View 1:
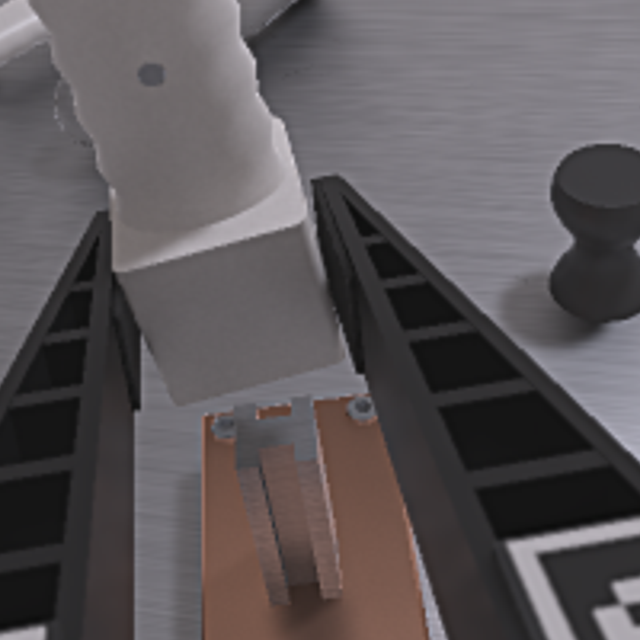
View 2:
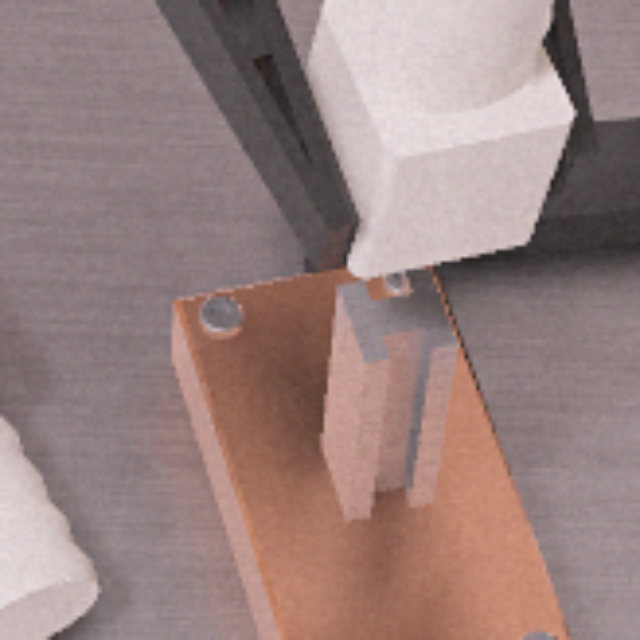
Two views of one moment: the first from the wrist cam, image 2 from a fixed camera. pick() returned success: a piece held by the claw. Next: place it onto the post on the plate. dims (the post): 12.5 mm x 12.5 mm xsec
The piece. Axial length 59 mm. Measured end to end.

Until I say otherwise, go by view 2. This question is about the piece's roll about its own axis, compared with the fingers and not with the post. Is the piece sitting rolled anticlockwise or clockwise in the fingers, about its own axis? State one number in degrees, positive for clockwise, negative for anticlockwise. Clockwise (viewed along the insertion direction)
0
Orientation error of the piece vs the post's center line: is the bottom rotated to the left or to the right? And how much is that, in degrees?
Left, 6 degrees
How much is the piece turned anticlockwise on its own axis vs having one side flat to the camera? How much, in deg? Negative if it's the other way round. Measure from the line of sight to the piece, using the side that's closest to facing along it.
35
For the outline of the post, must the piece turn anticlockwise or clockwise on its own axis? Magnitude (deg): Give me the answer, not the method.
Clockwise, 5 degrees
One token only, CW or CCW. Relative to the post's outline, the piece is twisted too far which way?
CCW
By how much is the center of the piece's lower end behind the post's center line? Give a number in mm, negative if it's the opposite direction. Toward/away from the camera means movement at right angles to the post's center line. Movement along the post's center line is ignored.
1.4
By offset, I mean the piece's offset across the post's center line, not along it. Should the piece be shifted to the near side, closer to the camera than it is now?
Yes
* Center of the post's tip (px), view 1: [274, 431]
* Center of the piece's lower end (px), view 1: [250, 324]
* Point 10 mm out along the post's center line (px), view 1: [265, 388]
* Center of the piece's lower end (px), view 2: [409, 185]
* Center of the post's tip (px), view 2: [397, 314]
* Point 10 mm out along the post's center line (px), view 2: [403, 268]
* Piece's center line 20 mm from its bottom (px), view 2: [441, 83]
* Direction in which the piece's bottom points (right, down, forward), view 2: [-0.15, 0.49, 0.86]
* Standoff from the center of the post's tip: 25.2 mm
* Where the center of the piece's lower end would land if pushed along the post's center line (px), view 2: [394, 305]
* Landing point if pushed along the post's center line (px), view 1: [275, 439]
